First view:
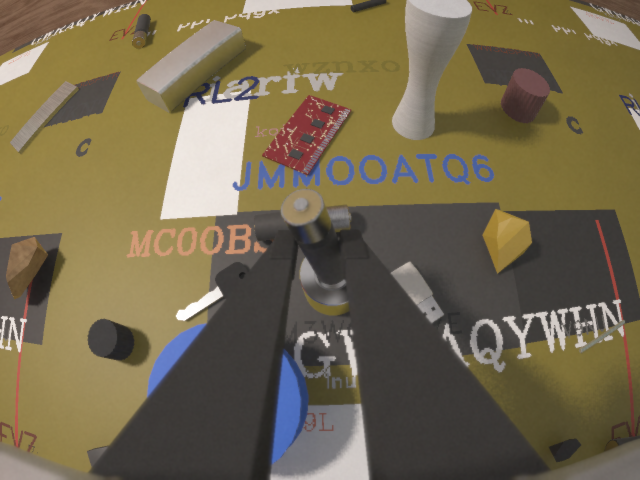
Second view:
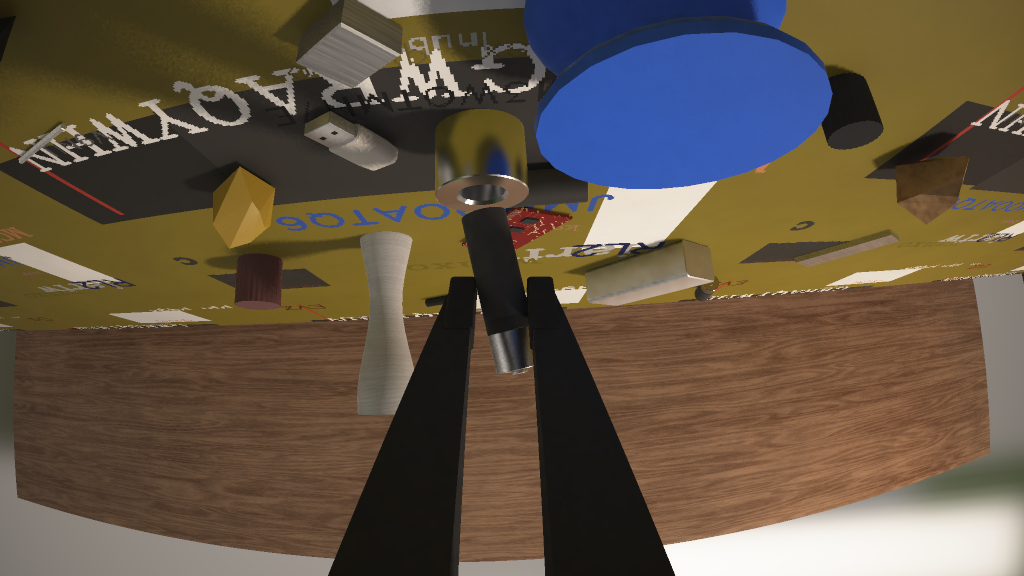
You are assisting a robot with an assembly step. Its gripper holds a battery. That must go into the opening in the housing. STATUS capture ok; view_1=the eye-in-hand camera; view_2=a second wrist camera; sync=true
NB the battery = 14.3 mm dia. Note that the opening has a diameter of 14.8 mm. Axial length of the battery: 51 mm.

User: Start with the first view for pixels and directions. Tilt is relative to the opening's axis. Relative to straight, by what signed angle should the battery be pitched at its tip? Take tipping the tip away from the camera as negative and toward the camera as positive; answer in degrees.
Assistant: -6.5°

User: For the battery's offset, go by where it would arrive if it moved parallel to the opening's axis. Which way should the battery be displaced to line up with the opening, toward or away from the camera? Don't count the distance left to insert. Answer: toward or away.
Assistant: away

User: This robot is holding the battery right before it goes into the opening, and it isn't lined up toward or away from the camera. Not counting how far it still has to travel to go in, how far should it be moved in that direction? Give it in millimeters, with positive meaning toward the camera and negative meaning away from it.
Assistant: -0.9 mm

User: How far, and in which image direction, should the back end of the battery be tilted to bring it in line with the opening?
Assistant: 9.8° to the right
